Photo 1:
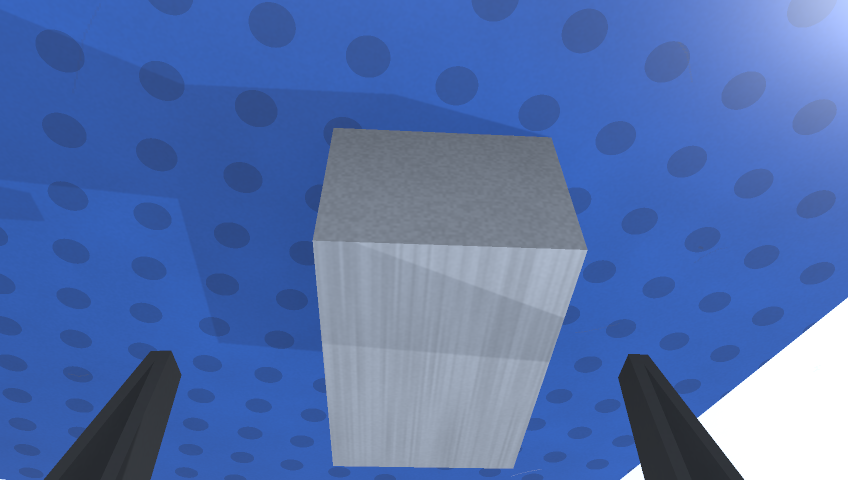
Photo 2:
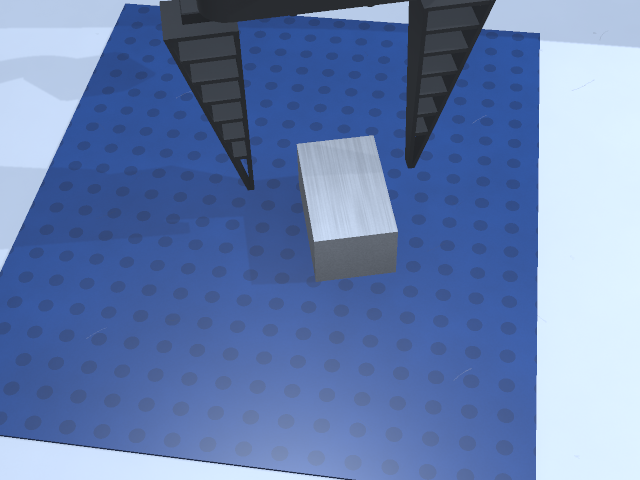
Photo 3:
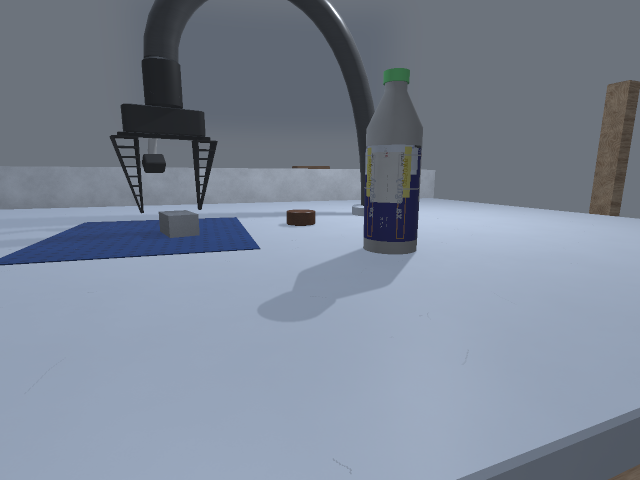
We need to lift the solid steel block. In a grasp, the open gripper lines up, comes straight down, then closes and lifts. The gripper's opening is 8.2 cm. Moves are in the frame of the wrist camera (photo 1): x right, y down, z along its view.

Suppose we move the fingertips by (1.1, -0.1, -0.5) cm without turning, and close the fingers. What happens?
The fingers miss it, and close on air.

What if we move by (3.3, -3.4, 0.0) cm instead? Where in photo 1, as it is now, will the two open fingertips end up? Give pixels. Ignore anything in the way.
(359, 174) and (801, 182)

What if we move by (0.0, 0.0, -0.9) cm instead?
(152, 374) and (641, 377)
